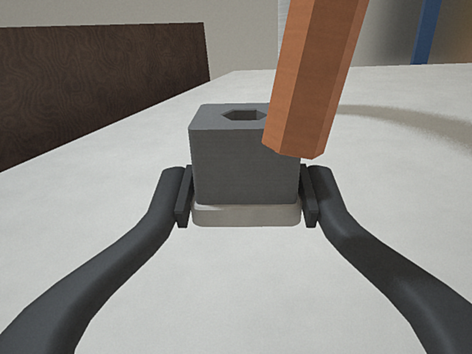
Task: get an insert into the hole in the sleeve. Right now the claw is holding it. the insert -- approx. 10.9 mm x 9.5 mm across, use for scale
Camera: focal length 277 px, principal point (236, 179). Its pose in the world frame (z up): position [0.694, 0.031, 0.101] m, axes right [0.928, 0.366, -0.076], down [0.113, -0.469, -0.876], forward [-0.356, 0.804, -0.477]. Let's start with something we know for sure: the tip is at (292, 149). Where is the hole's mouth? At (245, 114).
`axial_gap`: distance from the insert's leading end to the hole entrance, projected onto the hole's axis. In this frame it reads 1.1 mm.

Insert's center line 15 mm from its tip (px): (315, 55)
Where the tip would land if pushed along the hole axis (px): (291, 154)

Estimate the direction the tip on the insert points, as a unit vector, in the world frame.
[-0.18, -0.18, -0.97]

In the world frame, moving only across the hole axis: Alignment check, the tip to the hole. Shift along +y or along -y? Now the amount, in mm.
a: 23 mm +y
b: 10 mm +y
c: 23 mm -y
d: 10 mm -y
a

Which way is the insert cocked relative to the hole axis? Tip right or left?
Left

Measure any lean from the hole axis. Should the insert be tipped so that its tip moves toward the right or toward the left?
Its tip should move toward the right.

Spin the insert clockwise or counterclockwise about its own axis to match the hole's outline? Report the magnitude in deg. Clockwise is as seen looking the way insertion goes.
3° counterclockwise

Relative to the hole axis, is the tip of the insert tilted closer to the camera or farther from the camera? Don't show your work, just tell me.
Closer

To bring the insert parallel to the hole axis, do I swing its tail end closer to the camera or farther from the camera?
Closer

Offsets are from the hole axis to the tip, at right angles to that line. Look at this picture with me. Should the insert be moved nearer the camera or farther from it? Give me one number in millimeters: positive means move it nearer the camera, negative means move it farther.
-26 mm

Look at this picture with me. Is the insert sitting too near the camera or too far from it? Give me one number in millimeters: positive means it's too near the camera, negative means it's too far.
+26 mm

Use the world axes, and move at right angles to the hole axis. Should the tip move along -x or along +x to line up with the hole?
-x

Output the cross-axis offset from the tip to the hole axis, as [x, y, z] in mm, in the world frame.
[-16.9, 22.6, 0.3]
